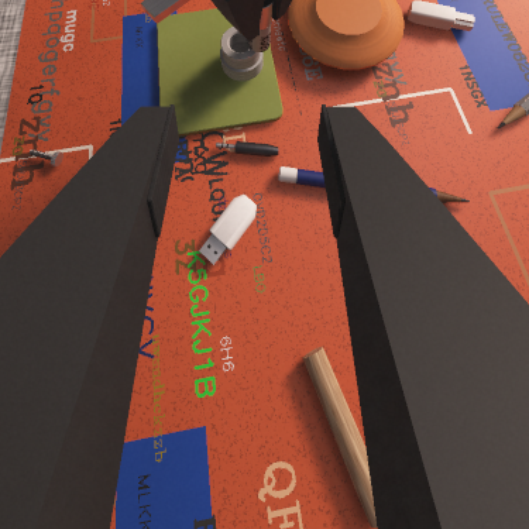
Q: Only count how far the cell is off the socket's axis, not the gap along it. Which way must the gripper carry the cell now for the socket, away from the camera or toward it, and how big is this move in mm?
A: Away from the camera, 3.6 mm.

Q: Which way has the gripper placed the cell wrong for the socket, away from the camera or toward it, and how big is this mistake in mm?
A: Toward the camera, 3.6 mm.

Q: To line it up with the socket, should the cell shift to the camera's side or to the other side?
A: the other side

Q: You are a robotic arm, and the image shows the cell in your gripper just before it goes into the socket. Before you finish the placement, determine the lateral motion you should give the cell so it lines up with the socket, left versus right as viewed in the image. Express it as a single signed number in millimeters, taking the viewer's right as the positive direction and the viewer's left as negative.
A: -13.1 mm

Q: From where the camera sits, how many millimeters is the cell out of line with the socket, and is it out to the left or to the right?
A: 13.1 mm, to the right
